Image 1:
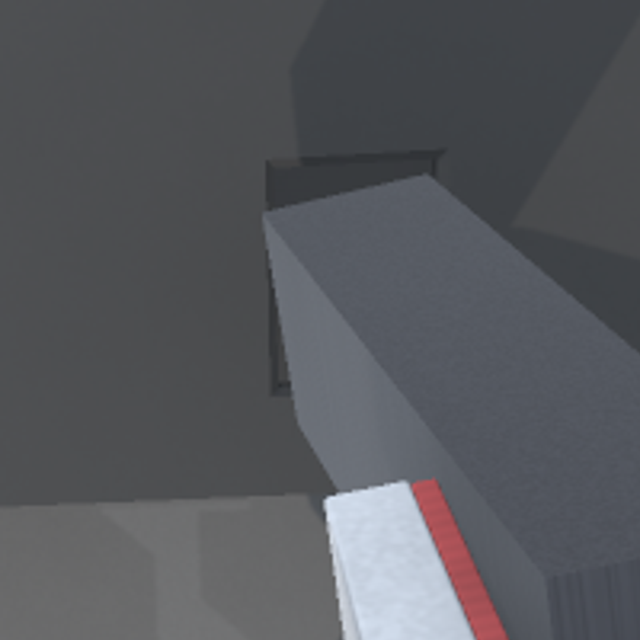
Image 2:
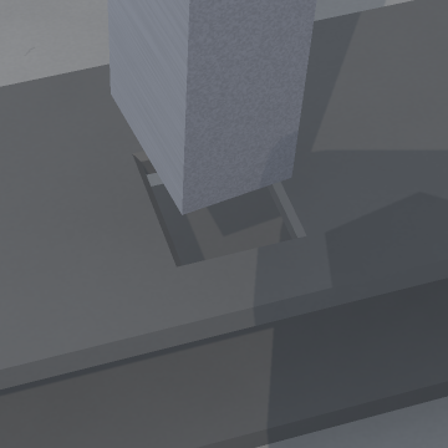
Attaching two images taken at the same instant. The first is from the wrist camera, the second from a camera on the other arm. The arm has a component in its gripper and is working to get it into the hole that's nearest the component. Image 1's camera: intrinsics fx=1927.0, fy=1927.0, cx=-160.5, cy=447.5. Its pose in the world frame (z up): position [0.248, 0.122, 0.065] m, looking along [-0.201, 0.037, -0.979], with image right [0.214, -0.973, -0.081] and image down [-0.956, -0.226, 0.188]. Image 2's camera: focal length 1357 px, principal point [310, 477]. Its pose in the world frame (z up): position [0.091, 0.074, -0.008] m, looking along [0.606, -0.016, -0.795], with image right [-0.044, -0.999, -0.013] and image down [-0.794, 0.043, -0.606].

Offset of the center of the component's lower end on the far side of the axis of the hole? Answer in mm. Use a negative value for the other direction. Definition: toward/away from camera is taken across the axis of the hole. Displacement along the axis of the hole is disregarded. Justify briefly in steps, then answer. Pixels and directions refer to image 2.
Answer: Tip at [200, 135], hole at [217, 193]
Gap along the axis ≈ 11.4 mm
Pushed straight in, it lands at [206, 202]
Its miss has a component of 8.1 px towards the camera
Scale that way ≈ 4.86 px/mm
Offset = 8.1 / 4.86 = 1.7 mm
Final answer: -1.7
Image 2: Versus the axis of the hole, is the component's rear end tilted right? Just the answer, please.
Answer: Yes
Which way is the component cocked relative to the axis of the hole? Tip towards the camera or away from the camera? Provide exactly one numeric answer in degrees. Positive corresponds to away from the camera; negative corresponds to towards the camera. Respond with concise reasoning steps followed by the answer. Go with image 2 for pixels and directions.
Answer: If it were straight, the component would be seen about 52° from end-on
It's seen about 42° from end-on
Its rear end leans 52 - 42 = 10° towards the camera, so its tip points away from the camera
Final answer: 10
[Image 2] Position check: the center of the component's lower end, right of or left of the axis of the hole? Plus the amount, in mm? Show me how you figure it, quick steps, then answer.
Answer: Tip at [200, 135], hole at [217, 193]
Gap along the axis ≈ 11.4 mm
Pushed straight in, it lands at [206, 202]
Its miss has a component of 11.0 px left
Scale that way ≈ 7.28 px/mm
Offset = 11.0 / 7.28 = 1.5 mm
Final answer: Left, 1.5 mm
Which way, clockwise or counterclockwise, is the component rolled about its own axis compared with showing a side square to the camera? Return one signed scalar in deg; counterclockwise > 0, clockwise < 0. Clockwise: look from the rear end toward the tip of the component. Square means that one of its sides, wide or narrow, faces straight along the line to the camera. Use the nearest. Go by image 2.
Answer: 28
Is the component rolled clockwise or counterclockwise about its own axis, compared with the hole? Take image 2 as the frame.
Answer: Counterclockwise
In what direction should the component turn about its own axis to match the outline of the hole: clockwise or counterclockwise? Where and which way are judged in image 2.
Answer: Clockwise
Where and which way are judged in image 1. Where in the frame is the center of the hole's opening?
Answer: [358, 275]
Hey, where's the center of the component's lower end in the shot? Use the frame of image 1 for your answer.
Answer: [360, 301]
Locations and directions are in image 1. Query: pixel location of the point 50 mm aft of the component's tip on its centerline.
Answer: [531, 508]
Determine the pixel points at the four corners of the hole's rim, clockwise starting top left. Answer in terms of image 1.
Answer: [275, 168], [439, 159], [440, 380], [279, 388]
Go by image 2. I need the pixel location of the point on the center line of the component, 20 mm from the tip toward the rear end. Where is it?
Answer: [206, 17]
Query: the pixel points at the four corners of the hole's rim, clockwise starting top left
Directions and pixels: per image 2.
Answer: [140, 156], [249, 132], [297, 232], [181, 260]
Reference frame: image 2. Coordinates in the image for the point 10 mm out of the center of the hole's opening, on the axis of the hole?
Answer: [211, 135]
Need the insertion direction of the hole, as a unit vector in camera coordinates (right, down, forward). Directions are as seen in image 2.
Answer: [0.01, 0.61, 0.80]
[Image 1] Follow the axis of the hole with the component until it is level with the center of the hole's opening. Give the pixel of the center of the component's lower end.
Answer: [340, 289]
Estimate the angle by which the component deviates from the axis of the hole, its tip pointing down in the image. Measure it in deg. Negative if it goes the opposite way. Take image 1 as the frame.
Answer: -11
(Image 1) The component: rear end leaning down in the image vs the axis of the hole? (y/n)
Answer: Yes
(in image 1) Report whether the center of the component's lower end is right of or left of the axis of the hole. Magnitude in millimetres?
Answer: Left, 1.7 mm
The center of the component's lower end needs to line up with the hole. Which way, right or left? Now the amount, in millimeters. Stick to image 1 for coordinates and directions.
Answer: Right, 1.7 mm
